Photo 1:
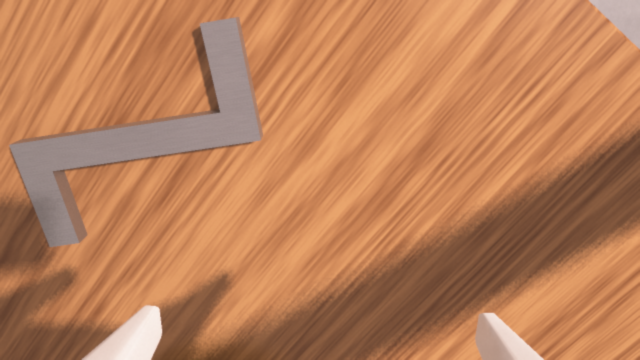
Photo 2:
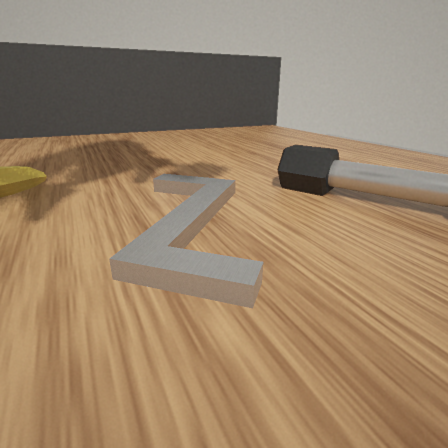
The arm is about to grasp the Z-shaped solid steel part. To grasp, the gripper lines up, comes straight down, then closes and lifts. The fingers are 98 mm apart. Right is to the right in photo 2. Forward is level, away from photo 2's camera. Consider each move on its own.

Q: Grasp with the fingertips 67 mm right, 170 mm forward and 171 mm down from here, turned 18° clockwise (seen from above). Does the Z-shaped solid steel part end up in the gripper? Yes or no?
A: No

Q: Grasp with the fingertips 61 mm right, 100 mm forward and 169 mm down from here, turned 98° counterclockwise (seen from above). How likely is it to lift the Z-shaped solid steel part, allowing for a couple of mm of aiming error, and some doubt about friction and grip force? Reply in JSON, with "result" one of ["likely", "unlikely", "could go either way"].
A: {"result": "likely"}

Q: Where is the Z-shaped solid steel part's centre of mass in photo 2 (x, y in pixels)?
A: (191, 215)
